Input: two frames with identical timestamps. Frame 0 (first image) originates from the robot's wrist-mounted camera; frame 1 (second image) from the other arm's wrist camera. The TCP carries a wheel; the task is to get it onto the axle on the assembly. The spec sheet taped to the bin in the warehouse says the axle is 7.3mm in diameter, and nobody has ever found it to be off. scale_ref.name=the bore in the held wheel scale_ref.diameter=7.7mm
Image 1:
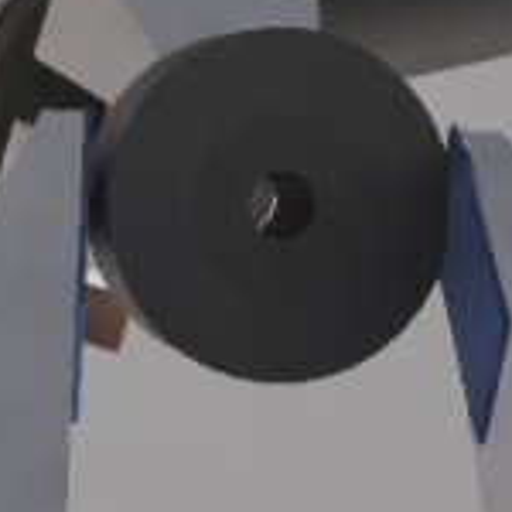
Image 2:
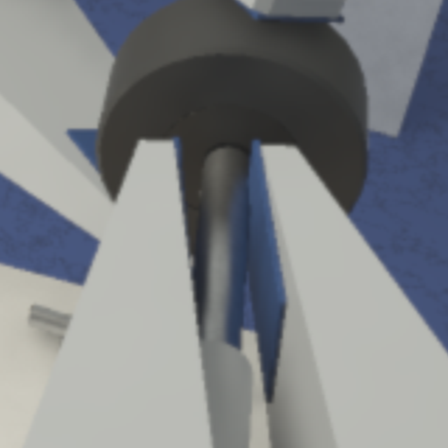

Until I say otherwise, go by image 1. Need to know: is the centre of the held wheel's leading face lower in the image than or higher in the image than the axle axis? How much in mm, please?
0.1 mm higher
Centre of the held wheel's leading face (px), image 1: (245, 199)
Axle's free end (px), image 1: (243, 200)
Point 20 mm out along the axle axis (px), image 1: (277, 205)
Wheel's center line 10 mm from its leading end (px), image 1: (267, 202)
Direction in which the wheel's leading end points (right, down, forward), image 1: [-0.15, 0.01, 0.99]
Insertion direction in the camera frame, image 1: [-0.07, 0.02, 1.00]
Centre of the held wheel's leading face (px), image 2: (229, 162)
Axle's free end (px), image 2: (228, 168)
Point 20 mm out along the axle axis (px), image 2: (234, 99)
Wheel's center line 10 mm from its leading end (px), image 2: (233, 124)
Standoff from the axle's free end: 1.6 mm
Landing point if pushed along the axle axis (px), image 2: (228, 168)
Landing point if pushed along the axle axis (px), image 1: (243, 199)
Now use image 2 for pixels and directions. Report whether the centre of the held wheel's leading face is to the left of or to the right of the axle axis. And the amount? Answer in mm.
0.1 mm right
